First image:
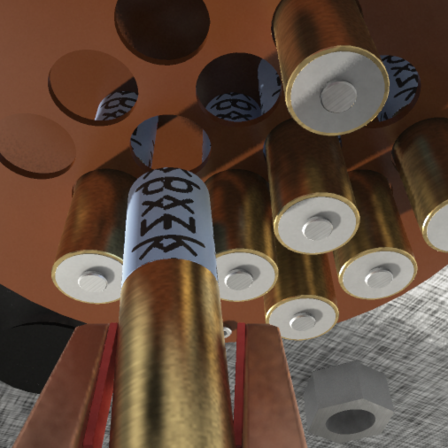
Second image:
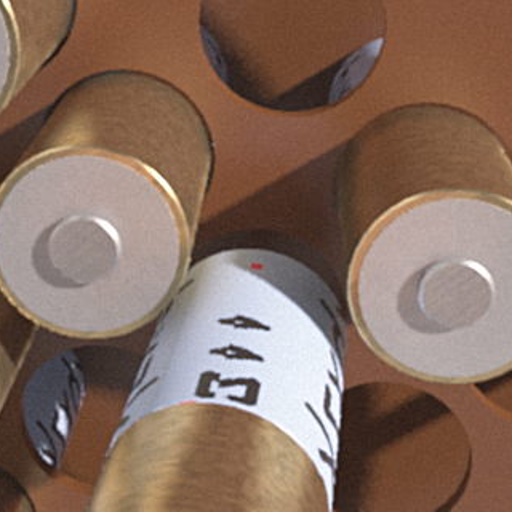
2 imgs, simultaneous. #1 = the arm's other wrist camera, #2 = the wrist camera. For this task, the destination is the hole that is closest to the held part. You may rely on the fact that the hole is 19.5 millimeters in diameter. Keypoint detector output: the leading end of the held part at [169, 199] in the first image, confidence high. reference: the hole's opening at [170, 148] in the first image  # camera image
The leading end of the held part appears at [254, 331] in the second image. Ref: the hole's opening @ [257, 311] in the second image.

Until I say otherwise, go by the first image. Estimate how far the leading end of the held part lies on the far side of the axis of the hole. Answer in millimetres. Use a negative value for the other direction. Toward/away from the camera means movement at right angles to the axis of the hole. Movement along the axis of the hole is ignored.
3.9

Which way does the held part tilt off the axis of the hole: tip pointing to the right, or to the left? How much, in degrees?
Left, 4°

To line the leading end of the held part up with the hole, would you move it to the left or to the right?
Left

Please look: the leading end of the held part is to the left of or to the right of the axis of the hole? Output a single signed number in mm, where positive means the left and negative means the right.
-0.8

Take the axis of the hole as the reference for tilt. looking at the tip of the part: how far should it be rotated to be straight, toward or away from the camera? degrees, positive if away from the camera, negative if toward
-4°

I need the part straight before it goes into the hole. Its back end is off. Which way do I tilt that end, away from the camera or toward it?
Away from the camera.
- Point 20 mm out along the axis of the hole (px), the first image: [164, 204]
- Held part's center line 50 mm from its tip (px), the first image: [172, 392]
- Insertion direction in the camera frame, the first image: [-0.06, -0.65, 0.76]
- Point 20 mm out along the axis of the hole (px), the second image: [251, 395]
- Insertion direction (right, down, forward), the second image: [0.11, -0.27, 0.96]
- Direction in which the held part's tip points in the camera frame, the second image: [0.19, -0.32, 0.93]
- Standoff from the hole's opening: 14.0 mm
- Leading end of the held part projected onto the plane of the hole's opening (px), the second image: [258, 278]
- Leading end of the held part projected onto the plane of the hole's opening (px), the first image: [172, 161]

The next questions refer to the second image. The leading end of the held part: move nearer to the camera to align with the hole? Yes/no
No

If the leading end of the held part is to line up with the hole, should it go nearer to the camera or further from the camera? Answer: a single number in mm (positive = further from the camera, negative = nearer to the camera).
4.0

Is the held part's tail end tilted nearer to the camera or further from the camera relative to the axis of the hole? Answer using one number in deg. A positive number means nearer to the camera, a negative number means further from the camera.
-4
